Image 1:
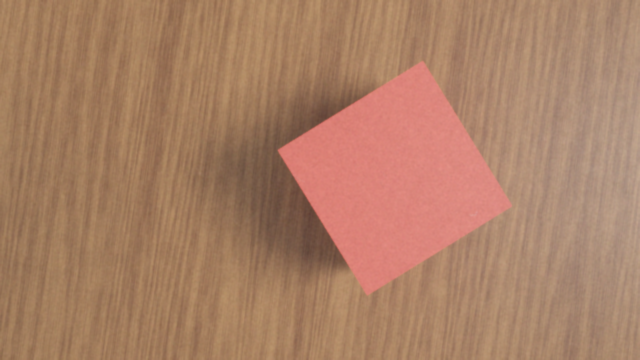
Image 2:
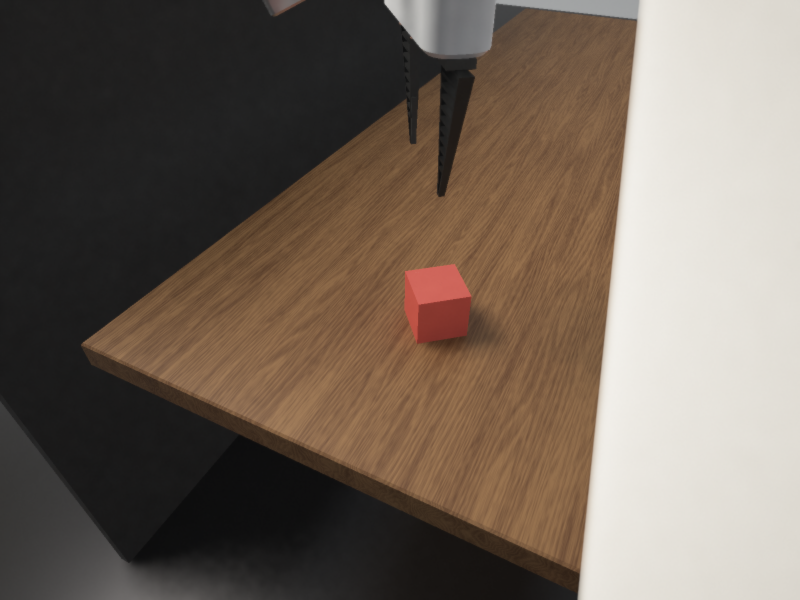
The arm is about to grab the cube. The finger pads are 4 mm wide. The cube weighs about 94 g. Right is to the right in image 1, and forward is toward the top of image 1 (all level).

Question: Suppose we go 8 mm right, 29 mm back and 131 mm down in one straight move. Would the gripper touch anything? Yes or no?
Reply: Yes
